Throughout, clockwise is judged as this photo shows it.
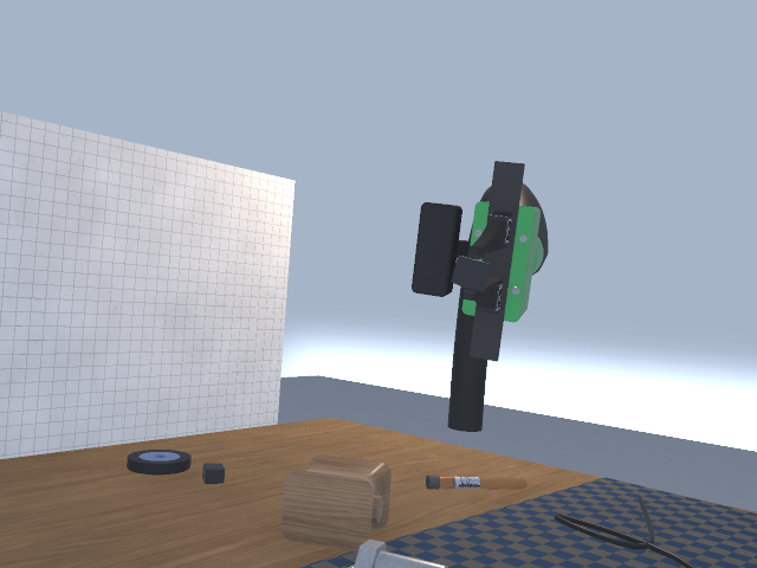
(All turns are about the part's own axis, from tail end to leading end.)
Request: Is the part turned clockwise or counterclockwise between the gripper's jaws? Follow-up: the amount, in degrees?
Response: 8 deg clockwise
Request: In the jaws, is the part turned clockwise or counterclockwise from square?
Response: clockwise
